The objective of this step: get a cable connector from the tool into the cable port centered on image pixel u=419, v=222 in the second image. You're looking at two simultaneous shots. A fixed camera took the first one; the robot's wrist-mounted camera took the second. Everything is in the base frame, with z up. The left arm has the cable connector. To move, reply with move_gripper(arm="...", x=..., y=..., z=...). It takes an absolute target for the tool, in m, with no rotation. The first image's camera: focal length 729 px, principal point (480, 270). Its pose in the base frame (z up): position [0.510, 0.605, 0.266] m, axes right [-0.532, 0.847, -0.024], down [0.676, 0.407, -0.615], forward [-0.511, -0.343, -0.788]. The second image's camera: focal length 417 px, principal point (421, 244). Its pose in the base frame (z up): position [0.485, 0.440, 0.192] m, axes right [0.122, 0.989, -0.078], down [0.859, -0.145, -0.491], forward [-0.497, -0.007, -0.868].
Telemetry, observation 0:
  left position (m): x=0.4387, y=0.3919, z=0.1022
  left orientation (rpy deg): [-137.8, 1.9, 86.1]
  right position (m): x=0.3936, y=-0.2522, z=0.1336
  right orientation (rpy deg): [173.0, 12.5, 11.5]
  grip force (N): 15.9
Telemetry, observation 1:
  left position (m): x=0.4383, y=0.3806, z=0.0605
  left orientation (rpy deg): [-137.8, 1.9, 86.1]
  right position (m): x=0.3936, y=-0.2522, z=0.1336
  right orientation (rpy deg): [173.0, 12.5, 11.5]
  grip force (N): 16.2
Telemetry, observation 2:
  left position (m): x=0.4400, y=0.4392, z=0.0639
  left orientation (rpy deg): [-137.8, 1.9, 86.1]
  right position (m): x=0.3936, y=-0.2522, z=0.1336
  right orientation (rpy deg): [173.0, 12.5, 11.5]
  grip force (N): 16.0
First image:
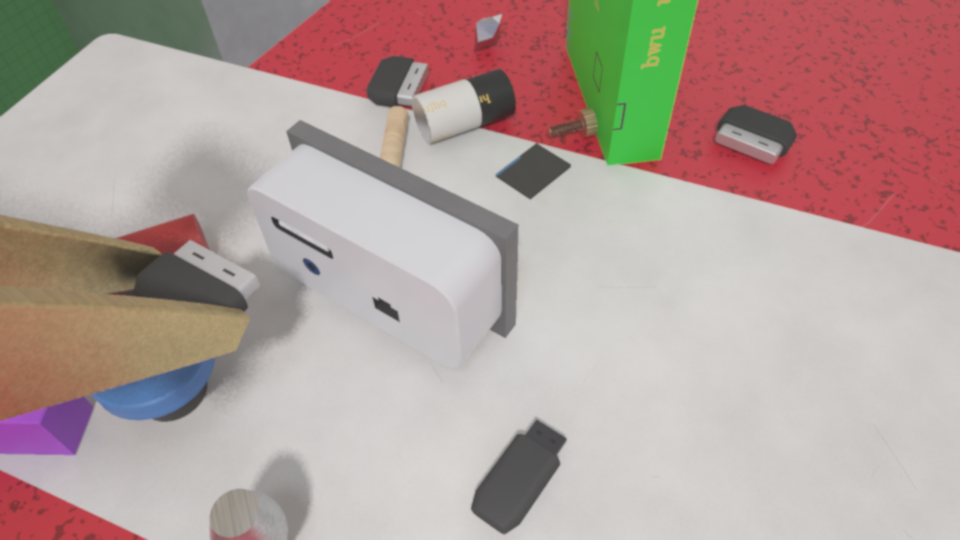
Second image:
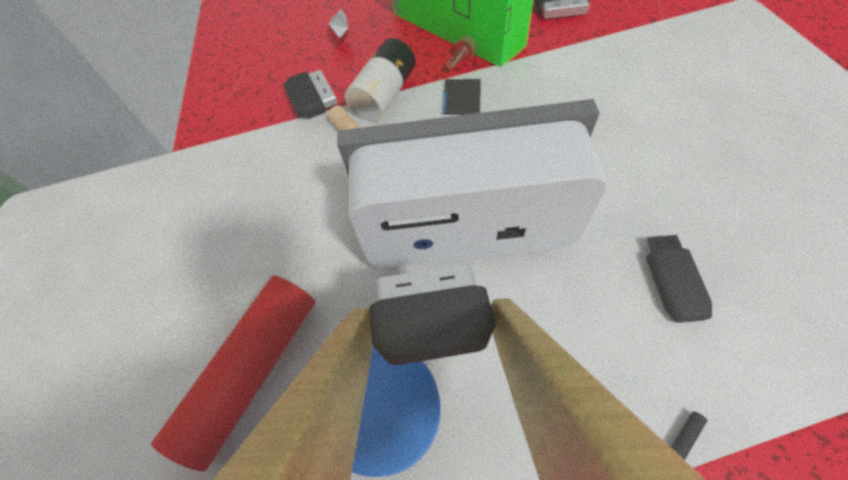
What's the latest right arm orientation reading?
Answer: [173.0, 12.5, 11.5]

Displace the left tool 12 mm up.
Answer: move_gripper(arm="left", x=0.4400, y=0.4392, z=0.0759)

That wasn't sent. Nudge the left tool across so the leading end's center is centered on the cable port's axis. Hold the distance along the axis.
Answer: move_gripper(arm="left", x=0.4400, y=0.4392, z=0.0443)
